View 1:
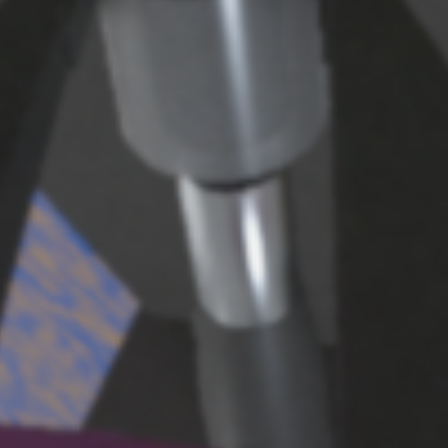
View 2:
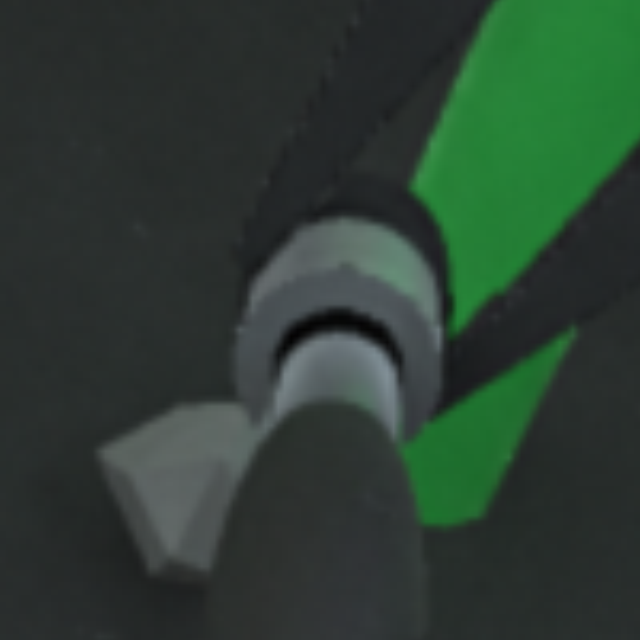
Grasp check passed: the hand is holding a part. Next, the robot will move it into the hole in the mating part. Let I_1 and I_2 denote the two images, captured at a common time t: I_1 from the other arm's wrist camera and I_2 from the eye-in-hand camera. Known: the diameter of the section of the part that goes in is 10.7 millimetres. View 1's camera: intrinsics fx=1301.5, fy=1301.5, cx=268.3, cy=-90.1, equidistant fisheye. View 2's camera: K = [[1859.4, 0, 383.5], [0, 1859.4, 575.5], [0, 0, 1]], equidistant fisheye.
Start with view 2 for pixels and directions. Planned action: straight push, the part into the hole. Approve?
Yes. It's lined up and straight, so slide it straight in.
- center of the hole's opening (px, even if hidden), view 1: (224, 109)
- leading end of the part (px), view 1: (232, 156)
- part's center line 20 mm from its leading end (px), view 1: (250, 292)
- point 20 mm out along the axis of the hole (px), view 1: (244, 253)
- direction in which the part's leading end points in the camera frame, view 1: [-0.08, -0.84, -0.53]
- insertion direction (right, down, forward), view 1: [-0.08, -0.84, -0.54]
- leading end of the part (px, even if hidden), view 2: (338, 389)
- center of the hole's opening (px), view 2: (337, 370)
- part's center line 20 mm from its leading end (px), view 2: (329, 469)
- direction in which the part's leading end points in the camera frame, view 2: [0.01, -0.41, 0.91]
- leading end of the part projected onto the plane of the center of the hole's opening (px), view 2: (340, 369)
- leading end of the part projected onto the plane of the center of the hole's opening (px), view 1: (226, 110)
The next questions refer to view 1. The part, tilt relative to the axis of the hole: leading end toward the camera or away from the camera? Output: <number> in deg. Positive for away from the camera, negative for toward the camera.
+0.1
